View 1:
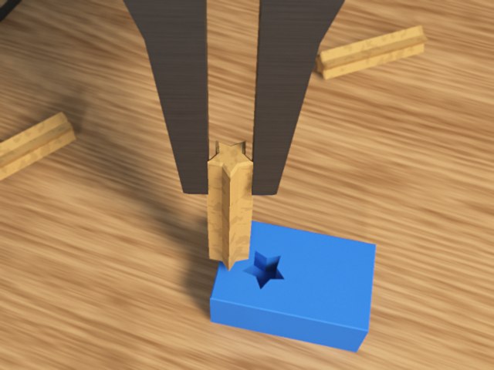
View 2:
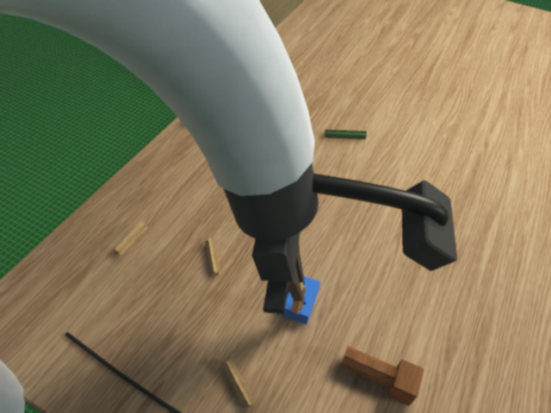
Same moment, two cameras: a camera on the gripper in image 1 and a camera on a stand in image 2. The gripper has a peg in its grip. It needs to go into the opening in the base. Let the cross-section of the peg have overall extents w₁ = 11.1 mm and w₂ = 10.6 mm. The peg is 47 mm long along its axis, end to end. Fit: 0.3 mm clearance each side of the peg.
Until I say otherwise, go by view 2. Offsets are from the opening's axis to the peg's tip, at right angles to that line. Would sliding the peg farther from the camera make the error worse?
No

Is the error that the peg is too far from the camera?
No

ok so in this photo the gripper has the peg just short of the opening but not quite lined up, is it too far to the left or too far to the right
too far to the left

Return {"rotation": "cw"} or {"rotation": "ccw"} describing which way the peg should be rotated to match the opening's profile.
{"rotation": "cw"}
